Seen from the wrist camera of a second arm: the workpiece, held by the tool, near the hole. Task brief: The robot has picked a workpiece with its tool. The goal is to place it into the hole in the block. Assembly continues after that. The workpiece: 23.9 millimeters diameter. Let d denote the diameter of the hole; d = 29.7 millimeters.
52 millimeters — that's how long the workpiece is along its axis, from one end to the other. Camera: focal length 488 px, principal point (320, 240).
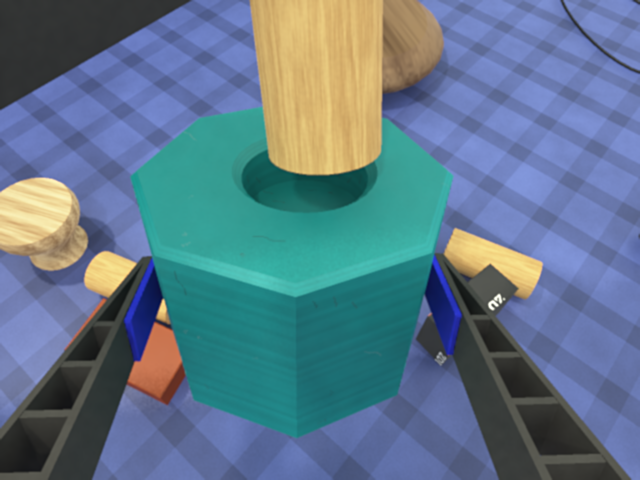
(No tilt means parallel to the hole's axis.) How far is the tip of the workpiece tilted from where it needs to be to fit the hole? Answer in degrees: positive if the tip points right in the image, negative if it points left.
+5°

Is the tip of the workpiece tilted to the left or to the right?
The tip is tilted to the right.

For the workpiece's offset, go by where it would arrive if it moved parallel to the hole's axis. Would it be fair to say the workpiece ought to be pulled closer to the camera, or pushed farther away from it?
pushed

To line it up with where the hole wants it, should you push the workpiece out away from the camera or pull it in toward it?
Push out

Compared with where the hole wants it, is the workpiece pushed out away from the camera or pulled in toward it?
Pulled in

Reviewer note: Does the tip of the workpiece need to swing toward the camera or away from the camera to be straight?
The tip needs to swing 8° away from the camera.

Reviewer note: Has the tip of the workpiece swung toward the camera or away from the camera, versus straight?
The tip has swung 8° toward the camera.

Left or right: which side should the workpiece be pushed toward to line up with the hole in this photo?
left
